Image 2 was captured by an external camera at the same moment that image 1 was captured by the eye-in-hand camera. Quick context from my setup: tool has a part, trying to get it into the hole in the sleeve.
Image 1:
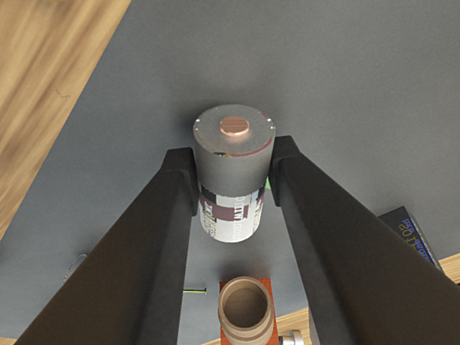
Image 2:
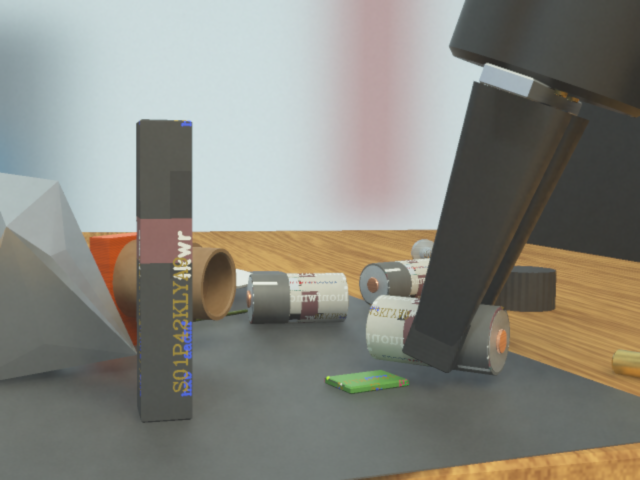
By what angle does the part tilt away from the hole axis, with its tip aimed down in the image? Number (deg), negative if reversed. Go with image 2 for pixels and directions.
-1
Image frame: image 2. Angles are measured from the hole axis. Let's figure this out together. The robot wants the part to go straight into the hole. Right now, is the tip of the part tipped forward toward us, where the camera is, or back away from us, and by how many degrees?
Back away from us, 7 degrees.
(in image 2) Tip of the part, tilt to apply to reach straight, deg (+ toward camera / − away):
7°
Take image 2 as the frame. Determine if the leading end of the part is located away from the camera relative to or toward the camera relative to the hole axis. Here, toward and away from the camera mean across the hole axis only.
Away
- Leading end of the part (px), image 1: [230, 216]
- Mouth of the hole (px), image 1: [244, 302]
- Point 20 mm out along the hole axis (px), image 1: [241, 290]
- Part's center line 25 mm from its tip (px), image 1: [231, 179]
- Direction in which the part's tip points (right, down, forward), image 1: [-0.03, 0.67, 0.74]
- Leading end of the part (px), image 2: [379, 327]
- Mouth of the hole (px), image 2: [219, 284]
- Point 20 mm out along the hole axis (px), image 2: [260, 287]
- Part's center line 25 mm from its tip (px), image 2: [437, 333]
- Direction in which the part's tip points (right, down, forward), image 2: [-0.87, -0.05, 0.50]
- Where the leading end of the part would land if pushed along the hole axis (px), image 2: [220, 313]
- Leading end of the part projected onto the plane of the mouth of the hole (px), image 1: [241, 280]
